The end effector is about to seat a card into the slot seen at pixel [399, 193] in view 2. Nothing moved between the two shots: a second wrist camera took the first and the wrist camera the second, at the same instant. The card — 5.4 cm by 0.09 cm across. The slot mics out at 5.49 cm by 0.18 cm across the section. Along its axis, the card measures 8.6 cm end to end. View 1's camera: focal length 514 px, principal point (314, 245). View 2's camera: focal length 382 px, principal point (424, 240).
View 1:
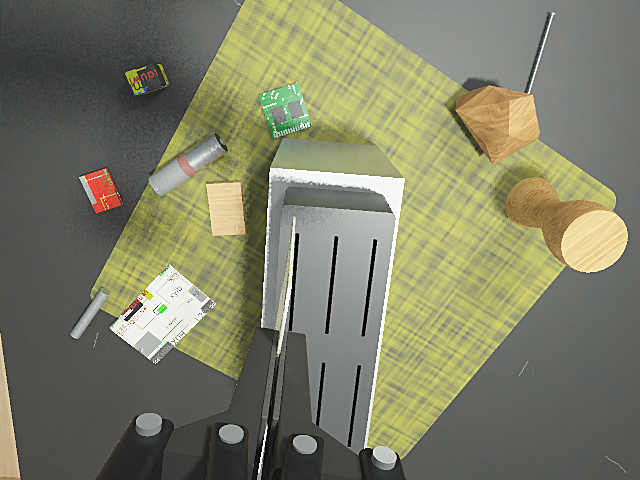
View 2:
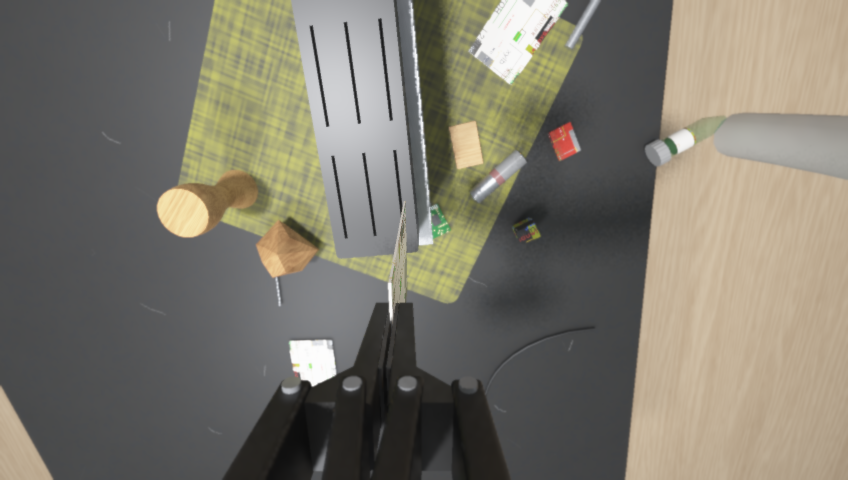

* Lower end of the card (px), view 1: (284, 278)
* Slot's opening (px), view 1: (293, 284)
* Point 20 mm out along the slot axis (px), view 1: (292, 300)
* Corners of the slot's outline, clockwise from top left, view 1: (295, 234), (299, 234), (291, 330), (288, 330)
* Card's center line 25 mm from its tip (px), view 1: (281, 300)
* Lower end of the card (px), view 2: (405, 247)
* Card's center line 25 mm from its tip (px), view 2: (403, 268)
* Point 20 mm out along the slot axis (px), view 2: (397, 200)
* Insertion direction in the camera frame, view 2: [0.00, -0.33, 0.95]
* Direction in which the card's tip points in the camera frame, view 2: [0.01, -0.40, 0.92]
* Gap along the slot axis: 44.6 mm
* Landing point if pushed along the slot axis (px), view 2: (408, 224)
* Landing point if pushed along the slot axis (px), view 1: (289, 244)
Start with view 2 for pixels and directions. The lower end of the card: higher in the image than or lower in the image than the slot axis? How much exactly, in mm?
20.9 mm lower
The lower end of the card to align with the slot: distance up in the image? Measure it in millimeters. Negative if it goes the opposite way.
20.9
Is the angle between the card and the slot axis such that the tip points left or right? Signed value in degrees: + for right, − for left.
1
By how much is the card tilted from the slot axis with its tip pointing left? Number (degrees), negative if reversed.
-1
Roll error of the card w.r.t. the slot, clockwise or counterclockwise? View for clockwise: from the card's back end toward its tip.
Clockwise
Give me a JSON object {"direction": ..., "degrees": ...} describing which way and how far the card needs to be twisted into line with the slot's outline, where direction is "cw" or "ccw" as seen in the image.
{"direction": "ccw", "degrees": 5}
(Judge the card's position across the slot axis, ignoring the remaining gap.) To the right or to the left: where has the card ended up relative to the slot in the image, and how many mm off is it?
To the right, 5.7 mm
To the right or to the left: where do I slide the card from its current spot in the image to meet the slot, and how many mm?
To the left, 5.7 mm
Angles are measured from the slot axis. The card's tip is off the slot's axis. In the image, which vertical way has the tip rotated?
Up
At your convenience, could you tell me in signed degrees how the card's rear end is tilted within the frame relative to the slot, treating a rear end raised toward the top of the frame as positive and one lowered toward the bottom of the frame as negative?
-5°
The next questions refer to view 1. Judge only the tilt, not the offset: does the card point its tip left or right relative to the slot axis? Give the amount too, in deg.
1° left
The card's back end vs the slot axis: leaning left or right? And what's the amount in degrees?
1° right
